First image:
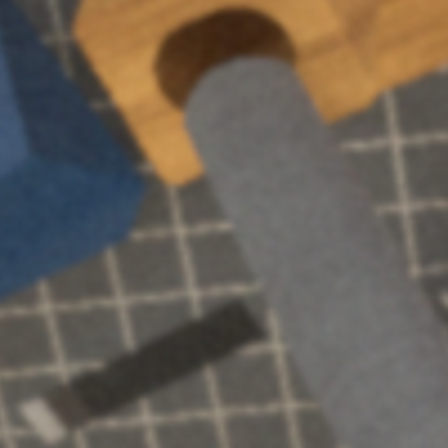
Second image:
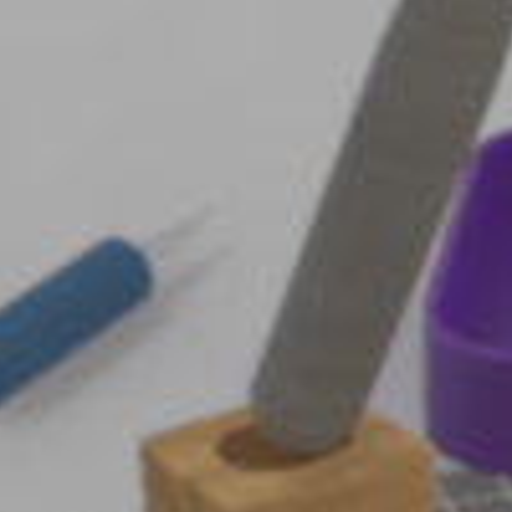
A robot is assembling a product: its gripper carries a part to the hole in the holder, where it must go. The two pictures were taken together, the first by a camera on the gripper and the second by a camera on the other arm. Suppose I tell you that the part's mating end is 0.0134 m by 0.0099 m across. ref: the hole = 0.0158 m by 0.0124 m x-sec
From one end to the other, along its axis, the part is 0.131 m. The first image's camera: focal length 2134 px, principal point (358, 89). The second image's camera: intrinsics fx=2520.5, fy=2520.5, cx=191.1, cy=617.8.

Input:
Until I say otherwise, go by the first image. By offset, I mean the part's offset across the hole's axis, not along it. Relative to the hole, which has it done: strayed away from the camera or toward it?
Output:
away
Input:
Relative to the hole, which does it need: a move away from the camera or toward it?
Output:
toward
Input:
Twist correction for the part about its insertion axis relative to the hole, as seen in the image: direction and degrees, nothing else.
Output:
counterclockwise 8.8°
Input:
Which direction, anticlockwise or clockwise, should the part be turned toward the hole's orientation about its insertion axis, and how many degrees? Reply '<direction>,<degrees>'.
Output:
anticlockwise,8.8
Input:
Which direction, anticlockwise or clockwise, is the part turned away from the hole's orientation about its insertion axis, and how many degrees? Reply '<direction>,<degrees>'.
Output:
clockwise,8.8
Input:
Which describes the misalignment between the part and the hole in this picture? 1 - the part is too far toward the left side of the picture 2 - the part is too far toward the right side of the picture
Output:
2
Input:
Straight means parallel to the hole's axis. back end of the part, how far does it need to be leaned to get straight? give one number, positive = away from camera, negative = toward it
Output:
-3.0°
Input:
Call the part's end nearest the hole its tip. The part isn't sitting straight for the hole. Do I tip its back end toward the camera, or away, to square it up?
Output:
Toward
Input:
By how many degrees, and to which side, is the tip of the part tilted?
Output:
21.4° to the left
